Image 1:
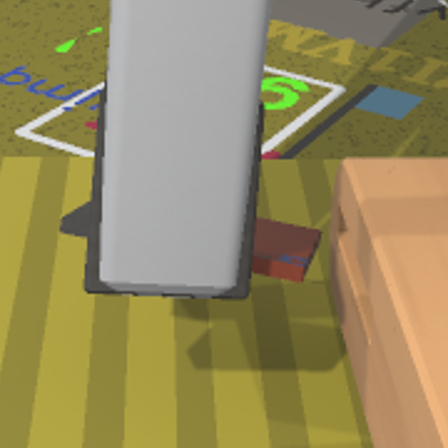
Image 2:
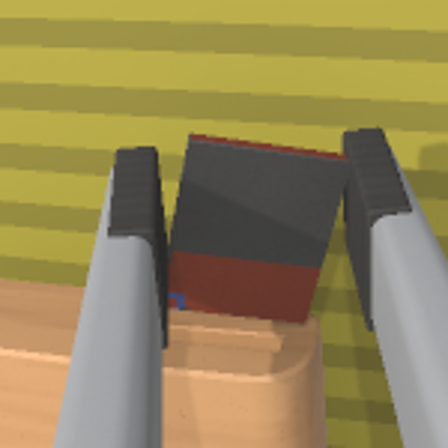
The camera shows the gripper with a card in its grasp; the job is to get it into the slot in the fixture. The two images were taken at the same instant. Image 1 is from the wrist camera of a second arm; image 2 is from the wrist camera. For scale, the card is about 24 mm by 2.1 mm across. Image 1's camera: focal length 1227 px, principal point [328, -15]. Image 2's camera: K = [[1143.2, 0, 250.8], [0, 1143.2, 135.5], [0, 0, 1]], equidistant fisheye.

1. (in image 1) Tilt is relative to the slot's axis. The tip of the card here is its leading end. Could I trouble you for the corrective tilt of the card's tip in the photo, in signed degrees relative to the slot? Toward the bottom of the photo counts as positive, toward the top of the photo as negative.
-12°
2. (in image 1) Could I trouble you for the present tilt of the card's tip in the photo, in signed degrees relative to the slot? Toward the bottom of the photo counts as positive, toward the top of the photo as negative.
+12°
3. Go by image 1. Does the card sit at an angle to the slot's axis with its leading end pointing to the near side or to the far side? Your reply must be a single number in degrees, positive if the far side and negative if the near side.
-12
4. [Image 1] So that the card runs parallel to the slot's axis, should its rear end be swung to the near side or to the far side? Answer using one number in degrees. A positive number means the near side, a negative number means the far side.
12
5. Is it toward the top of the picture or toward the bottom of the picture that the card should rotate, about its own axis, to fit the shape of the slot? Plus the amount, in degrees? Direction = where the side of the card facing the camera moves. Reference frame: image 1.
down, 18°
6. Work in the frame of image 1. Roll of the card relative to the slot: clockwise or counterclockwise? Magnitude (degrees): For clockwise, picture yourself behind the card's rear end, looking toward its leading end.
counterclockwise, 18°
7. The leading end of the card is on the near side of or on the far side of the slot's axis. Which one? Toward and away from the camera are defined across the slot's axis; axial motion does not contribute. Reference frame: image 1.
far side
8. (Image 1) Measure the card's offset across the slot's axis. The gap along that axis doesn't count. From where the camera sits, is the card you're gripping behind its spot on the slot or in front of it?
Behind
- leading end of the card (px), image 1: [313, 254]
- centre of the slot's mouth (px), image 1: [353, 268]
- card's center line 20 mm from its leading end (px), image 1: [170, 225]
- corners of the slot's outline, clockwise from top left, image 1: [338, 204], [373, 312], [369, 342], [336, 232]
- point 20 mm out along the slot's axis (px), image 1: [201, 271]
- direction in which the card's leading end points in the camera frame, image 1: [0.98, 0.18, -0.08]
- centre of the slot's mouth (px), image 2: [203, 336]
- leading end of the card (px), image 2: [231, 312]
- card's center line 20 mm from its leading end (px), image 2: [255, 213]
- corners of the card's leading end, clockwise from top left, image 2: [157, 299], [304, 316], [305, 324], [157, 308]
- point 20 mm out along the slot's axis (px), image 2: [190, 229]
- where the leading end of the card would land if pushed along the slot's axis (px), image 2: [234, 336]
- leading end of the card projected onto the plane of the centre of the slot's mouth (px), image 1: [346, 254]
